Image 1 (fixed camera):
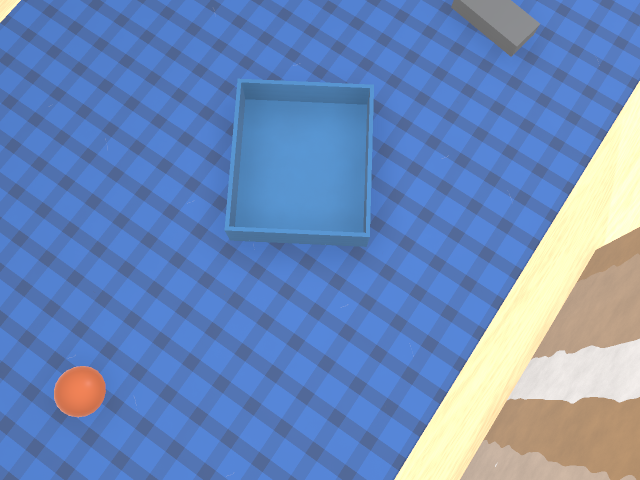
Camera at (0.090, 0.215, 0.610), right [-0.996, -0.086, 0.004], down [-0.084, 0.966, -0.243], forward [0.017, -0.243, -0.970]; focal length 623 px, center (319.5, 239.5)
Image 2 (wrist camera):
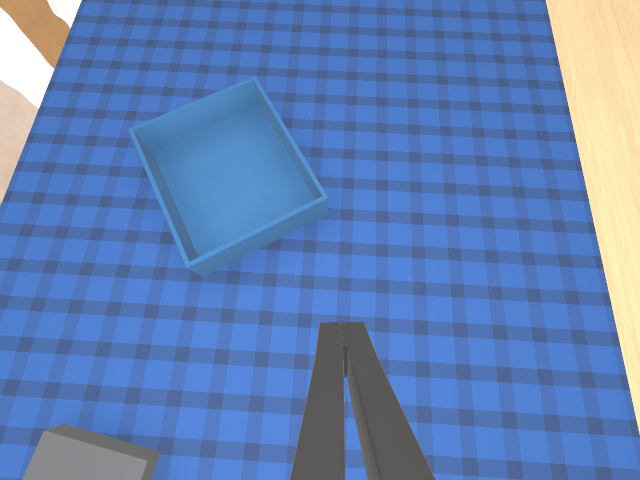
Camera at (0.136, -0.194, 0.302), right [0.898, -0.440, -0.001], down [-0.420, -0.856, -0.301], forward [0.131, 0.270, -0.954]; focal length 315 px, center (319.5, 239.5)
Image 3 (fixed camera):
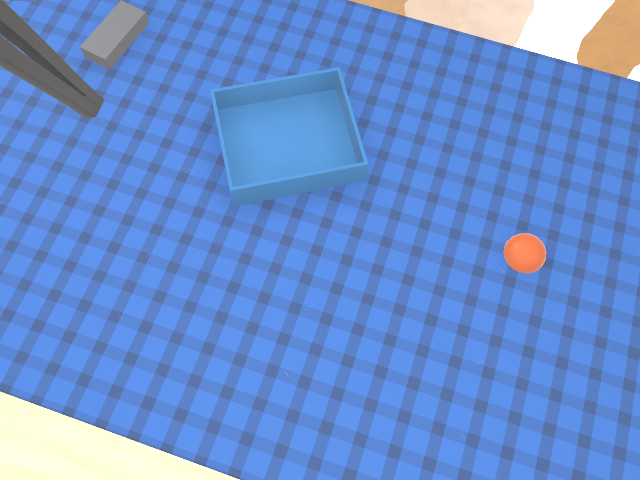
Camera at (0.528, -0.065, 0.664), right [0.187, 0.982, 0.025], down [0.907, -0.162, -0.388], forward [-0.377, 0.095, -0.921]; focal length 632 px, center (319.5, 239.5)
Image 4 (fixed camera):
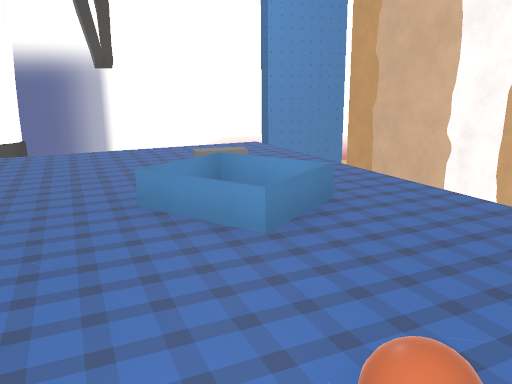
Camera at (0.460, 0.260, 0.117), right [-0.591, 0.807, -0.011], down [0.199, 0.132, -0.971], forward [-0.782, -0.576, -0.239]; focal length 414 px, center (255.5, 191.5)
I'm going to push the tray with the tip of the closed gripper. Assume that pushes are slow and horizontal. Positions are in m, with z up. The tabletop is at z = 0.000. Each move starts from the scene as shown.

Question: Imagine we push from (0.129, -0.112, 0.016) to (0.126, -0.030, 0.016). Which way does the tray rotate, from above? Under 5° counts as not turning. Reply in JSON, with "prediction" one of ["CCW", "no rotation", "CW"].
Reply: {"prediction": "no rotation"}

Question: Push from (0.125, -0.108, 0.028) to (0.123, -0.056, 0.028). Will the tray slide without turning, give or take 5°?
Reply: Yes

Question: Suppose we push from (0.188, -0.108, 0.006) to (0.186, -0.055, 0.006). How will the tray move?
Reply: It slides, and turns counterclockwise by about 15° (seen from above).

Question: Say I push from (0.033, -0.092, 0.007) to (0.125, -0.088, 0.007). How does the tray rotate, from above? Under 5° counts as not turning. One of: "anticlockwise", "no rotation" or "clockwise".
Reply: anticlockwise

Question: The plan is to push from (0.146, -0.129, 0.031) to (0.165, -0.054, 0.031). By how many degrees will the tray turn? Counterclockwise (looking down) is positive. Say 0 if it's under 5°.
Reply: 14

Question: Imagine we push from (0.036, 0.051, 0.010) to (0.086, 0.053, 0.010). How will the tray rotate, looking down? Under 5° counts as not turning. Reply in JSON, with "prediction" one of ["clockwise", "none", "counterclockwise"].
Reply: {"prediction": "clockwise"}

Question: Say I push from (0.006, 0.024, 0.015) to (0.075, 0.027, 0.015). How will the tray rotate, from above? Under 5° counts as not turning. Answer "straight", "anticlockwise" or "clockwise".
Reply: clockwise

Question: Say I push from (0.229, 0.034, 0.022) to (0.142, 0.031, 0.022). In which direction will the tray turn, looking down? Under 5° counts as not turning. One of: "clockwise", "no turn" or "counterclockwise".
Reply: counterclockwise

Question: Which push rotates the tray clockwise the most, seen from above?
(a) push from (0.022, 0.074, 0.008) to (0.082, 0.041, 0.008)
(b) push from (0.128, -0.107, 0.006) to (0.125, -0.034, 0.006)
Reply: (a)
